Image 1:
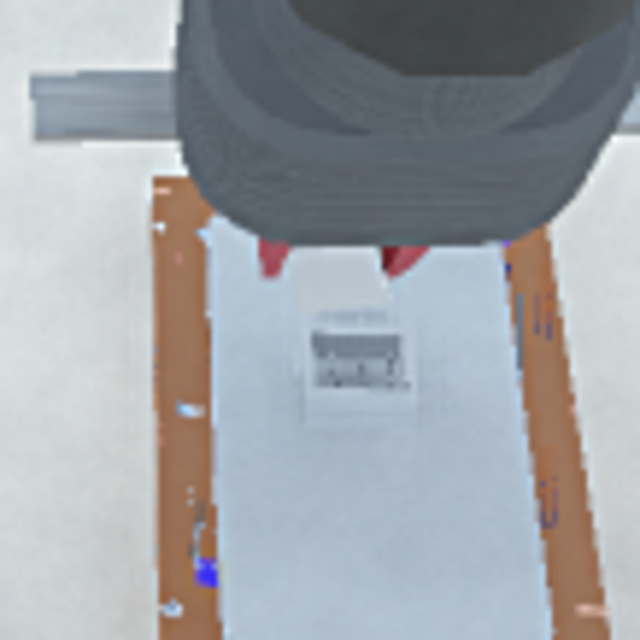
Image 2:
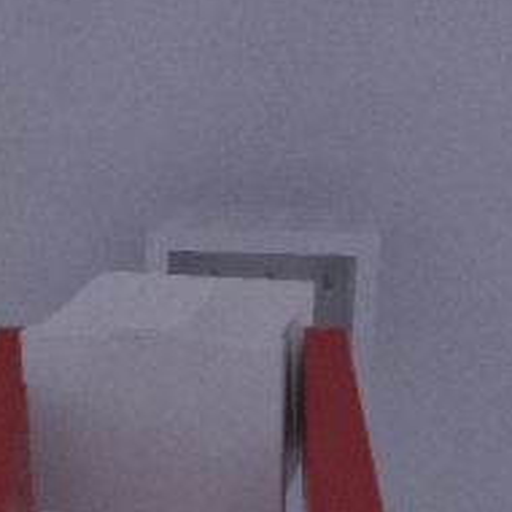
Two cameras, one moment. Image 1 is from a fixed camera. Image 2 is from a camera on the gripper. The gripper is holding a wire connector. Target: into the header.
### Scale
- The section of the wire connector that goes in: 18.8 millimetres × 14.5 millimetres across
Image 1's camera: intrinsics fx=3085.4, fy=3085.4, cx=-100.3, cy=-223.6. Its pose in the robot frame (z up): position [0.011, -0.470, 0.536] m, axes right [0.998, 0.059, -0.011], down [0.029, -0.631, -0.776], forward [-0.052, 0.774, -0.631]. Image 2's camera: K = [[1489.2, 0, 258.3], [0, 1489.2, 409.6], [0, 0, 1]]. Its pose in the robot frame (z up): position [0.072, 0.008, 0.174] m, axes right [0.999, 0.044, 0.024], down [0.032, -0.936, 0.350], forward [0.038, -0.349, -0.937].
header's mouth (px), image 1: [358, 361]
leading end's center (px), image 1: [340, 283]
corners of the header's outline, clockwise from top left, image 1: [311, 332], [401, 335], [407, 390], [315, 387]
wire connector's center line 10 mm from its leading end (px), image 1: [334, 251]
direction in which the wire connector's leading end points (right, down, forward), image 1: [0.23, 0.76, 0.61]
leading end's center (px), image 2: [209, 354]
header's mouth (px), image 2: [260, 323]
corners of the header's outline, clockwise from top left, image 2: [168, 250], [357, 255], [349, 393], [166, 388]
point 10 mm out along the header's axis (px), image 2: [262, 353]
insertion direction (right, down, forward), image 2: [-0.02, -0.35, 0.94]
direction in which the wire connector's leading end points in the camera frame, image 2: [0.19, -0.34, 0.92]
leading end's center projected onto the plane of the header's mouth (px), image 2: [210, 291]
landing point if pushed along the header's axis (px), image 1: [333, 348]

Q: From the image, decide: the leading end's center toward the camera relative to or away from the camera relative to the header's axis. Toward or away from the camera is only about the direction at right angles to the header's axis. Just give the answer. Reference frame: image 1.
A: away

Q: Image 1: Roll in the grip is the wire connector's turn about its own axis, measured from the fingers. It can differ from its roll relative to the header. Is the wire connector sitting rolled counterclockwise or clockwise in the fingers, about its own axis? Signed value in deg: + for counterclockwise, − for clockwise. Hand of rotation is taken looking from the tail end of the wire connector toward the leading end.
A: 0

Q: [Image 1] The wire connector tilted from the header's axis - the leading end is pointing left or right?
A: right

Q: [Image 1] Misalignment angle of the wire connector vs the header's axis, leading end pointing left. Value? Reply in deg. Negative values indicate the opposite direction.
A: -12

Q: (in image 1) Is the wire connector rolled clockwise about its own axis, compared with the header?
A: no

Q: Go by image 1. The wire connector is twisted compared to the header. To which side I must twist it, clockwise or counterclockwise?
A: Clockwise

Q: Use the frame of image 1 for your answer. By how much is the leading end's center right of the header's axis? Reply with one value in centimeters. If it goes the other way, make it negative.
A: -0.57

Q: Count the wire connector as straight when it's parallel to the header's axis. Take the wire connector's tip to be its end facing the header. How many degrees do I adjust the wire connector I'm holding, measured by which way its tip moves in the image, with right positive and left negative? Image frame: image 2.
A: -13°

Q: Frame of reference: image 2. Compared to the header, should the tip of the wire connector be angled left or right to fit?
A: Left.
